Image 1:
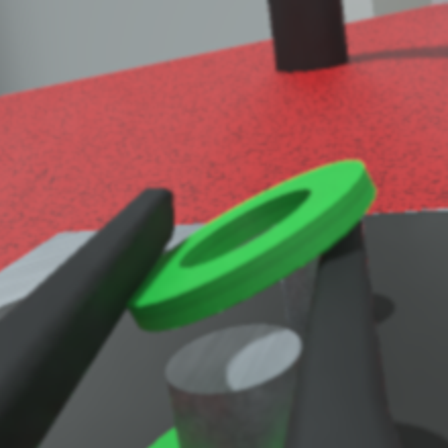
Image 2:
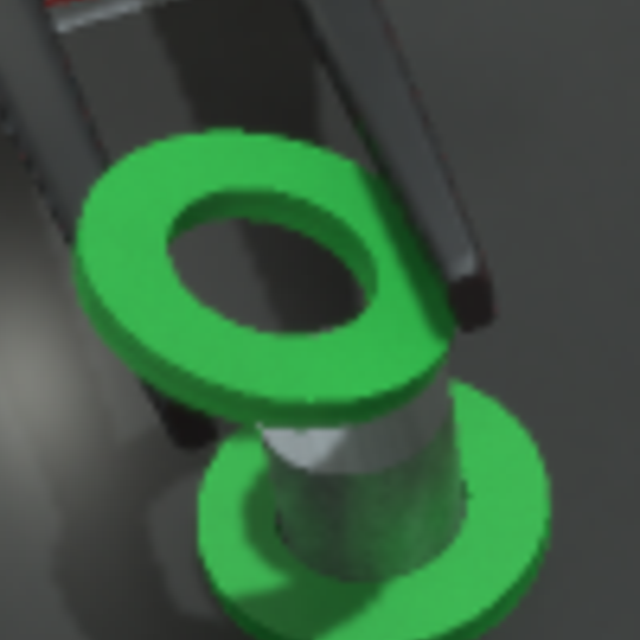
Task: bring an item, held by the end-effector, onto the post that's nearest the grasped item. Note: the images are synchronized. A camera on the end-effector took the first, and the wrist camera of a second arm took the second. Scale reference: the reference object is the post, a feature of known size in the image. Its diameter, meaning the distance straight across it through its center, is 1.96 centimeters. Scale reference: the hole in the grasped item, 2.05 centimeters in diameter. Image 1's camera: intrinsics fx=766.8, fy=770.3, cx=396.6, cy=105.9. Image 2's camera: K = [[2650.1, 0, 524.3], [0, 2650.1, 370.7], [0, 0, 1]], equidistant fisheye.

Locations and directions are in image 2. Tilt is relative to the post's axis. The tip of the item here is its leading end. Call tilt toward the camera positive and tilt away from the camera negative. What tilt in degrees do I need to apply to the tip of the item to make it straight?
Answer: -3°

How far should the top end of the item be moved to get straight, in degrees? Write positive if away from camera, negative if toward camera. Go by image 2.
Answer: -3°

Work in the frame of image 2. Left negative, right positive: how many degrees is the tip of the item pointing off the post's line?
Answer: -21°

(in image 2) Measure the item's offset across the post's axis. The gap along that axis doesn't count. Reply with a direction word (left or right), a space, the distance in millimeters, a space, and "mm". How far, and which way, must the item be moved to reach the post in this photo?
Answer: right 6.8 mm
